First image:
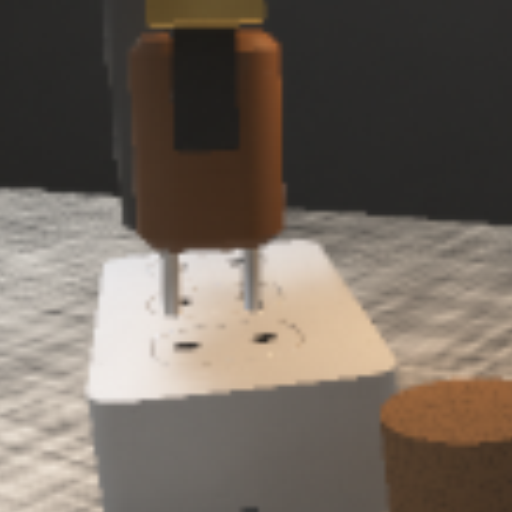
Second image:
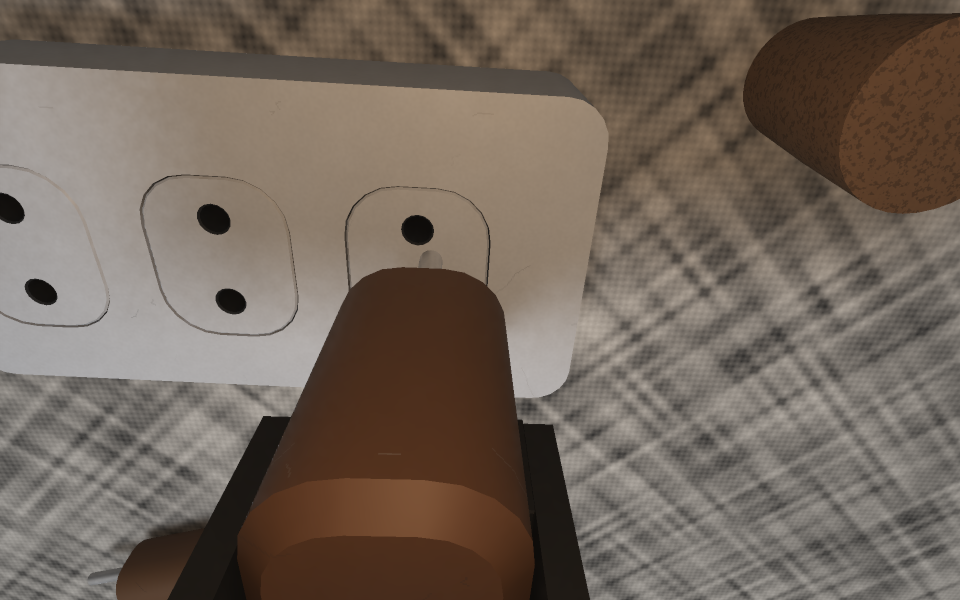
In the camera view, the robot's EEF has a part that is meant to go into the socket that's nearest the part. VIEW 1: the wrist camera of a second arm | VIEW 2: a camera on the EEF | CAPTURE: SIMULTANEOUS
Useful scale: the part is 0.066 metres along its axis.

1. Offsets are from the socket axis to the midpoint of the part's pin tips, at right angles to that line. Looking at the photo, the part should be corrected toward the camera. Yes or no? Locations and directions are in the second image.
Yes
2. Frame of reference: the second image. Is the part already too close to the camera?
No
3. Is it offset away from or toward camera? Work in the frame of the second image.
Away
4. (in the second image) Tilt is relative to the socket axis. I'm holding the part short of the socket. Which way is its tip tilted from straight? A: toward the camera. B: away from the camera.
B
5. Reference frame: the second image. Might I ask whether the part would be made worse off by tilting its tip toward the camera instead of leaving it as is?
No
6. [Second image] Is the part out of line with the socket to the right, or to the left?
right
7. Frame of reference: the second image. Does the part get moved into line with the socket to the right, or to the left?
left
